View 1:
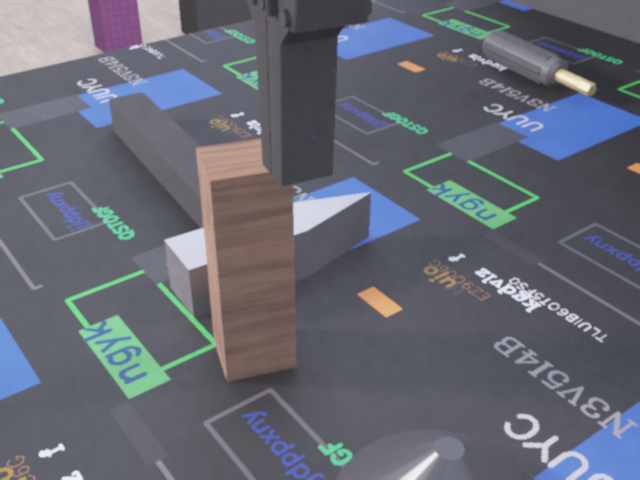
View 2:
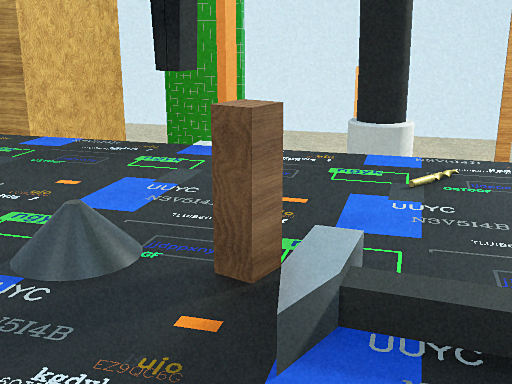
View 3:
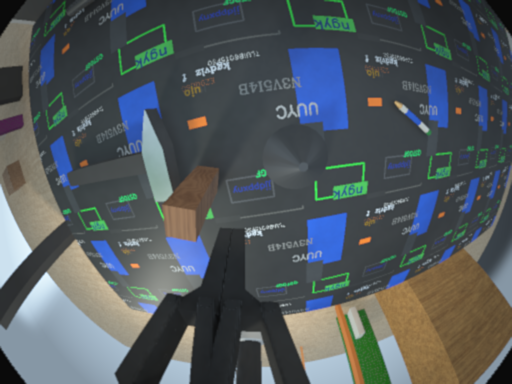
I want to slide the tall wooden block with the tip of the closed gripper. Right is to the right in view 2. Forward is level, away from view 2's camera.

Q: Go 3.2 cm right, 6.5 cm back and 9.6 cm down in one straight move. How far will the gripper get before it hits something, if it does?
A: About 4.2 cm
